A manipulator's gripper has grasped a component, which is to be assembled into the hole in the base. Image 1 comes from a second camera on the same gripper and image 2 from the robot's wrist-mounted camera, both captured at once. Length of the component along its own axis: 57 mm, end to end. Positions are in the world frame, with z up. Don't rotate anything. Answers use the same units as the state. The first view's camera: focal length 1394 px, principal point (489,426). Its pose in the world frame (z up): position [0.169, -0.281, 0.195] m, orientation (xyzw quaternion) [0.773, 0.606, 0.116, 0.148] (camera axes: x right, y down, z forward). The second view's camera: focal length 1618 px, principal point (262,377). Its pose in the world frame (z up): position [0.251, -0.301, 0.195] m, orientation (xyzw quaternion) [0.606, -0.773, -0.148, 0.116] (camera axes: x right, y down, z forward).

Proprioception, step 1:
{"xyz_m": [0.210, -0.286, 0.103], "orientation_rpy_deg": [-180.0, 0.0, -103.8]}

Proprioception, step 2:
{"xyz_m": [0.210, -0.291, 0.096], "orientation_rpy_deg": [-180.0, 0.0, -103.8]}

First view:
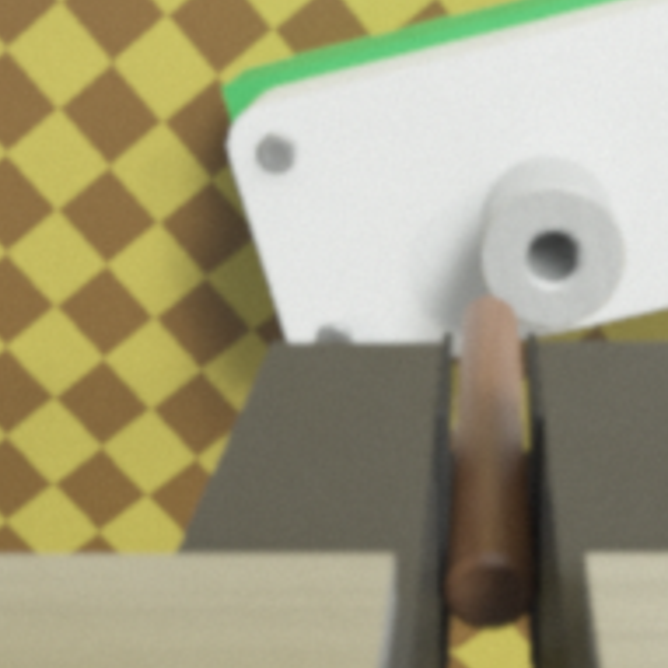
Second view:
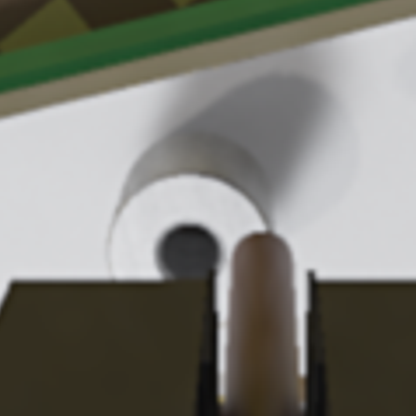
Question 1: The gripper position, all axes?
[0.210, -0.291, 0.096]
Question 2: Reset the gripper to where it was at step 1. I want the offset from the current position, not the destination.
[0.000, 0.005, 0.007]
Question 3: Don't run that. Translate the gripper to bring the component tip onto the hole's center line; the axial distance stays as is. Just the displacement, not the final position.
[-0.002, 0.007, 0.000]
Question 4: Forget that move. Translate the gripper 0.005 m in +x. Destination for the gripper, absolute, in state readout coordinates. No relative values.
[0.215, -0.291, 0.096]
